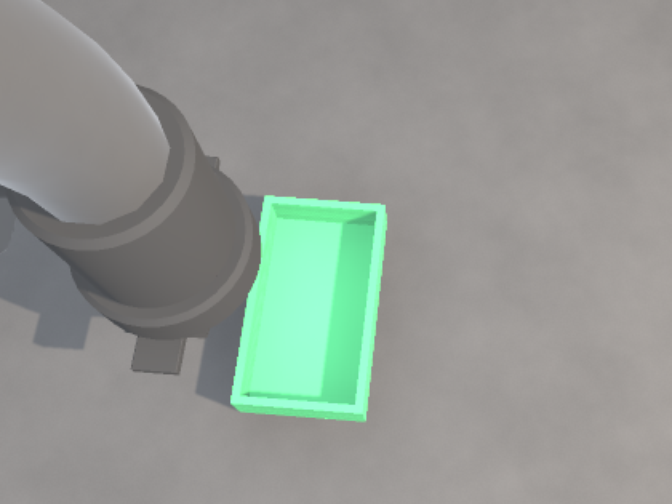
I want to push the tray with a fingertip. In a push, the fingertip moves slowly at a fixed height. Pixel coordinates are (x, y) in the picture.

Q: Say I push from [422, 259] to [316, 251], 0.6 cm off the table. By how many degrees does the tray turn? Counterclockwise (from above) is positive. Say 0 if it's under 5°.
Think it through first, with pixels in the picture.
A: In the picture, it goes mostly left.
The center of mass is at [314, 308].
The push's line passes above the center of mass.
Pushing left, above the center of mass, turns it counterclockwise.
Answer: 32
